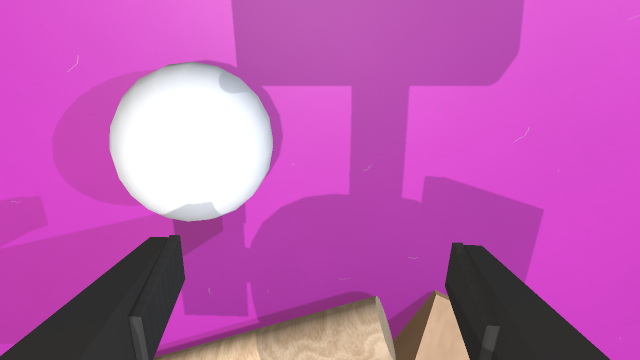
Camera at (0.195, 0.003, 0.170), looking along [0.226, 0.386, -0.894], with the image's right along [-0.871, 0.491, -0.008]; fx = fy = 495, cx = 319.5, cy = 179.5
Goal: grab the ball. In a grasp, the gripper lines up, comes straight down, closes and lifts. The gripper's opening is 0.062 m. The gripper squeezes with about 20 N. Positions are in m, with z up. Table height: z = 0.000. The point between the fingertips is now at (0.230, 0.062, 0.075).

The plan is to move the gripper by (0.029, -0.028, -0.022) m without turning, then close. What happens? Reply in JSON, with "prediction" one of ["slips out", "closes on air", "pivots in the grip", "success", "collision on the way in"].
{"prediction": "closes on air"}
